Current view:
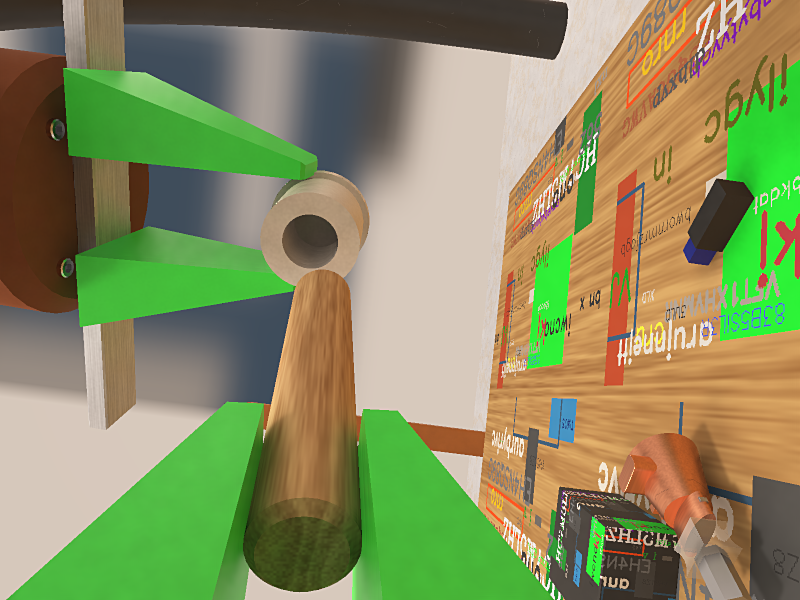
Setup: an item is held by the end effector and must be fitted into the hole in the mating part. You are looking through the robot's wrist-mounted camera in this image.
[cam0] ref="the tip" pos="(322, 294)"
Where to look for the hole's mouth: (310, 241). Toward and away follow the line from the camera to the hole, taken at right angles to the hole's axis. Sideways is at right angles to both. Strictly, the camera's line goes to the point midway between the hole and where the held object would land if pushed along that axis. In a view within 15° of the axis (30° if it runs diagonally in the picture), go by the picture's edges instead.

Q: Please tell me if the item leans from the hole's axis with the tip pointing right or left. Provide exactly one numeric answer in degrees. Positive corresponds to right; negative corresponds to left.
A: -4
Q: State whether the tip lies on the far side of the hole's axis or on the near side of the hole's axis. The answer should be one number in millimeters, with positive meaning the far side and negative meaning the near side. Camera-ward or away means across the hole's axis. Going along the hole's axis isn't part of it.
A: 6.9
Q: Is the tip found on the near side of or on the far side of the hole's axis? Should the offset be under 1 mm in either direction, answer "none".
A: far side
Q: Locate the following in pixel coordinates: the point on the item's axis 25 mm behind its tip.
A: (318, 342)
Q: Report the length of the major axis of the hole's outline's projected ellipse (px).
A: 57
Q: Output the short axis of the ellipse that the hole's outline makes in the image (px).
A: 53
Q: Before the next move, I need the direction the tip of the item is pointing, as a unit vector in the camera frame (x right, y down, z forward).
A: [-0.09, -0.35, 0.93]
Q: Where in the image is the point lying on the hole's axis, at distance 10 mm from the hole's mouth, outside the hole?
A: (304, 253)
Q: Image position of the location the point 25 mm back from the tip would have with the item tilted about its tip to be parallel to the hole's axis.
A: (308, 340)
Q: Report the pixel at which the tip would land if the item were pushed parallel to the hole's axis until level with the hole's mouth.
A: (327, 278)
